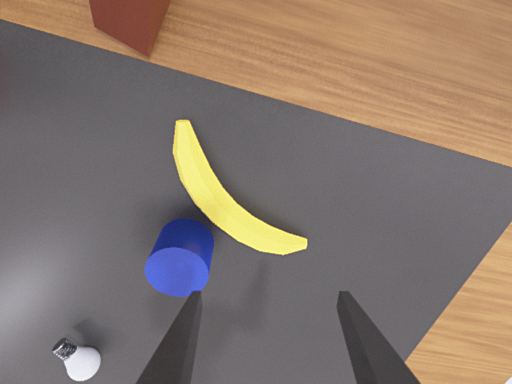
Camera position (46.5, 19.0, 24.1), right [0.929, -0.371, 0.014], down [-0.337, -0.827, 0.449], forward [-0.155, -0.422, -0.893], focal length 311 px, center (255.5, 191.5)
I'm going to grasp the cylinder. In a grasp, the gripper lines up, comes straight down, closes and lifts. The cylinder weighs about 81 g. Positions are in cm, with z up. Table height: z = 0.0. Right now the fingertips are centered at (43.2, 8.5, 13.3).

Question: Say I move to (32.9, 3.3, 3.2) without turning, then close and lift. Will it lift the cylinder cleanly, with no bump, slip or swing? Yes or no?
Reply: No

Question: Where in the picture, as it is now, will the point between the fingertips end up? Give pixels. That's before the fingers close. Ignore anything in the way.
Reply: (175, 284)

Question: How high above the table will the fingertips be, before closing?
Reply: 3.2 cm
